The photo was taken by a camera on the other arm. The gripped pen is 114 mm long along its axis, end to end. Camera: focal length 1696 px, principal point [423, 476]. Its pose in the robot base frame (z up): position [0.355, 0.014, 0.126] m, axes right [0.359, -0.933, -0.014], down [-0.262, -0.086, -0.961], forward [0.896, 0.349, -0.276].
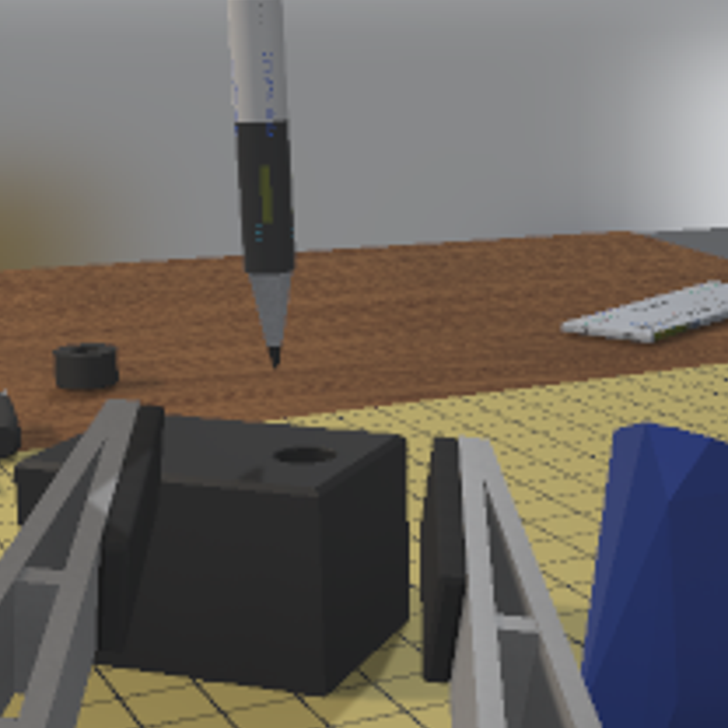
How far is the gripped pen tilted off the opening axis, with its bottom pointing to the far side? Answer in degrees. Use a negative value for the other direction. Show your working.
If it were straight, the gripped pen would be seen about 78° from end-on
It's seen about 75° from end-on
Its top leans 78 - 75 = 3° to the near side, so its bottom points to the far side
Final answer: 3
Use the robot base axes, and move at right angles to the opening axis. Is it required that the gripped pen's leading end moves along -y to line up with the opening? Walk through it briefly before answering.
Move right ≈ 5.1 mm, along [0.44, -0.90, 0.00]
Move to the far side ≈ -4.2 mm, along [0.90, 0.44, 0.00]
y: 5.1 × -0.9 + -4.2 × 0.44 = -6.4 mm
Final answer: yes
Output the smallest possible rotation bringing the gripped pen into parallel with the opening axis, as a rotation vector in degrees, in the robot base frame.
[-1, 3, 0]
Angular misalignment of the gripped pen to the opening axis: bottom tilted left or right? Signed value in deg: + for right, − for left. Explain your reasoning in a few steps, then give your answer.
Bottom at [275, 369]
50 mm back along its center line: [260, 104]
If it were straight, that would be at [265, 102]
The difference has a component of 4.5 px left
At about 5.5 px/mm, that's 4.5 / 5.5 = 0.8 mm
Its top leans asin(0.8 / 50) = 1° that way, so its bottom points right
Final answer: 1
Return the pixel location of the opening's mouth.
[305, 454]
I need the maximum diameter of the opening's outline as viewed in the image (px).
63 px
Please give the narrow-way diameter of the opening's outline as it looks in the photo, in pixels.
16 px
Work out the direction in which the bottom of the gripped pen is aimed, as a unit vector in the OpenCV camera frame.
[0.03, 0.94, 0.33]
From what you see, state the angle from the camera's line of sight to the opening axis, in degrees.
75°
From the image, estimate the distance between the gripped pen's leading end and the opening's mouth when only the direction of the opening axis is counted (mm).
16.0 mm
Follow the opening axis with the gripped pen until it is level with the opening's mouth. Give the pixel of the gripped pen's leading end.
[278, 449]
